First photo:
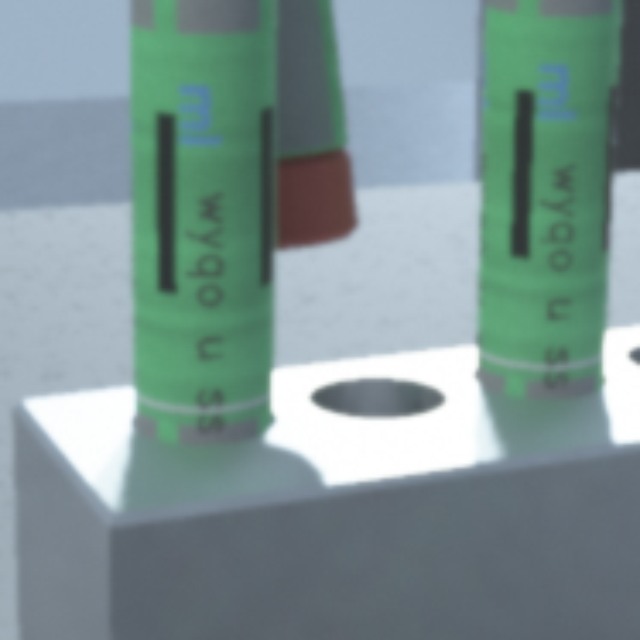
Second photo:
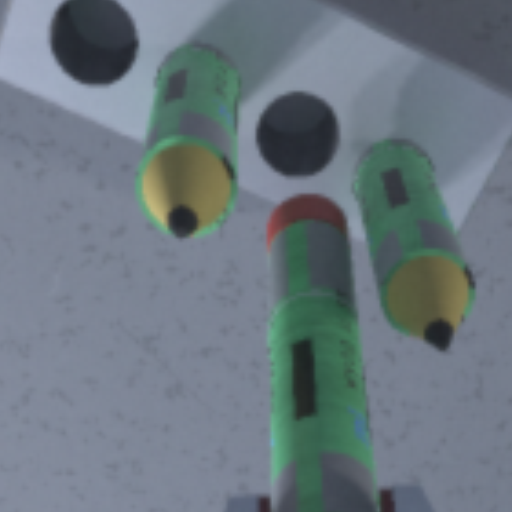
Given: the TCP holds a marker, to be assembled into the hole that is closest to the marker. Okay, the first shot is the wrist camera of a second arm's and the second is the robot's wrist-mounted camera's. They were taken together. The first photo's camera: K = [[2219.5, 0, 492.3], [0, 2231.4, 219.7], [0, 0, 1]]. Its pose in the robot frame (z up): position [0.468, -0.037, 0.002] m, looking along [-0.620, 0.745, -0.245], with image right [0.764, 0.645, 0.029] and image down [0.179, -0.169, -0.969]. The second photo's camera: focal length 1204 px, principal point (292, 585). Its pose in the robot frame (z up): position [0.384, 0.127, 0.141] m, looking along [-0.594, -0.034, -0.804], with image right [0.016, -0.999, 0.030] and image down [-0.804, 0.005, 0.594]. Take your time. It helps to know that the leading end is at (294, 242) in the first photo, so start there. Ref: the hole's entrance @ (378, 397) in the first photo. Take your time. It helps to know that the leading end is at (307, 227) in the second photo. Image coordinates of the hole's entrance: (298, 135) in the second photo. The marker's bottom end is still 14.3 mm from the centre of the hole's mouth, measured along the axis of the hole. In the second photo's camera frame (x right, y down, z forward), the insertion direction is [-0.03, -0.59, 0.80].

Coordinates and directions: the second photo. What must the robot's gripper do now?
Swing the marker's tail end 10° toward the camera, pivoting on its leading end. Move the marker 10.9 mm toward the camera. Then slide it straight in.
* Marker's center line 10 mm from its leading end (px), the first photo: (282, 144)
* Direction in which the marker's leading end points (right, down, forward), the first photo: [0.11, 0.99, 0.13]
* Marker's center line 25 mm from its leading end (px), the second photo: (313, 313)
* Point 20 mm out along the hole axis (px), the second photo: (302, 173)
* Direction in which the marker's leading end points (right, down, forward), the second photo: [-0.03, -0.73, 0.68]
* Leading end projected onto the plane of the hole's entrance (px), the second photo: (304, 198)
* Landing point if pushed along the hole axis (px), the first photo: (293, 376)

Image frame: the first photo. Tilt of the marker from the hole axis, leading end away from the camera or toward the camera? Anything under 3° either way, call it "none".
Toward

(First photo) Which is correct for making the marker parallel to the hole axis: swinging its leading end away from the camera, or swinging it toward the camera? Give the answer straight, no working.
Away
